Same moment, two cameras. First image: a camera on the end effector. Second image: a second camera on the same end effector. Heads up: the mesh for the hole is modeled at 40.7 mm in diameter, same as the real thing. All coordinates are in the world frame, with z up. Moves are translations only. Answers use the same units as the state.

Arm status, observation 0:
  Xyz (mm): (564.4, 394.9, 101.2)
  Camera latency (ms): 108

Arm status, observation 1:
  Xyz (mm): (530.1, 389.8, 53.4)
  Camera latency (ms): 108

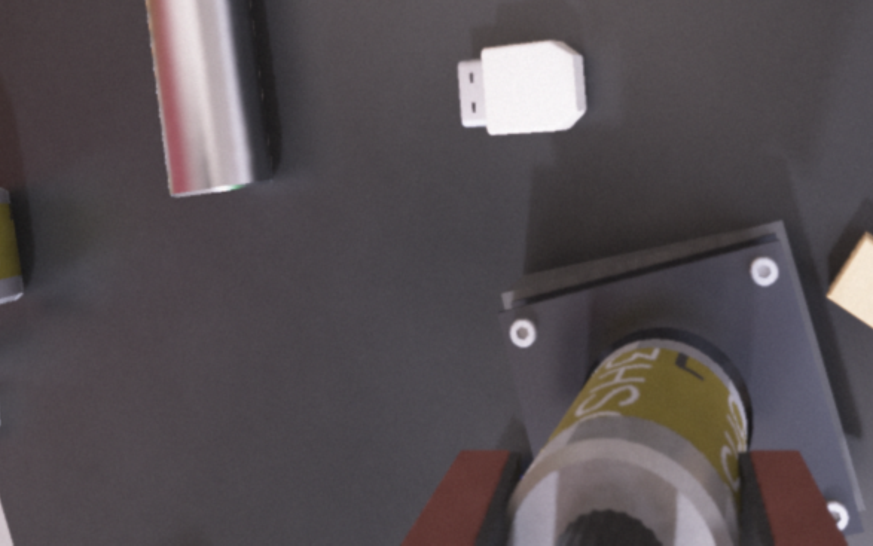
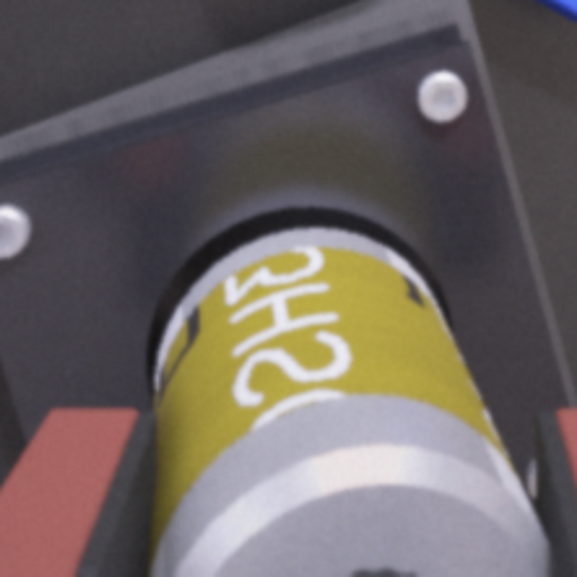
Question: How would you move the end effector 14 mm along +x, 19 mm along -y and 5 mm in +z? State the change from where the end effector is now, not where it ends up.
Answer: (14.0, -19.0, 5.0)
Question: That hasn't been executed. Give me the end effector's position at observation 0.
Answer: (564.4, 394.9, 101.2)
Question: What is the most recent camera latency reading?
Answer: 108 ms
